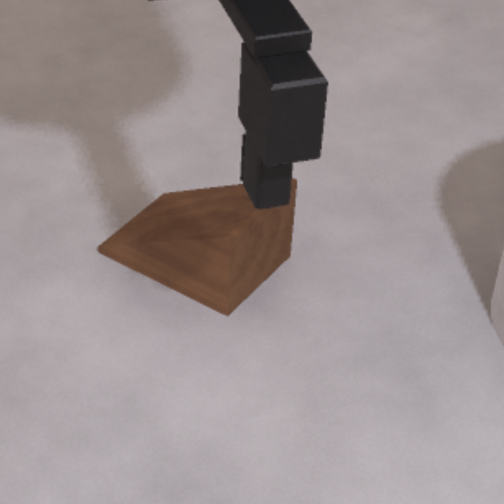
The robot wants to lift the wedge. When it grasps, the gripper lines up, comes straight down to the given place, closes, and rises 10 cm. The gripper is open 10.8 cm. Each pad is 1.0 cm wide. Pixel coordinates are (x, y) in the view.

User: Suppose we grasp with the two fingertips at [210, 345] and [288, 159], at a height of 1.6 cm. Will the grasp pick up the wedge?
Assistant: Yes.
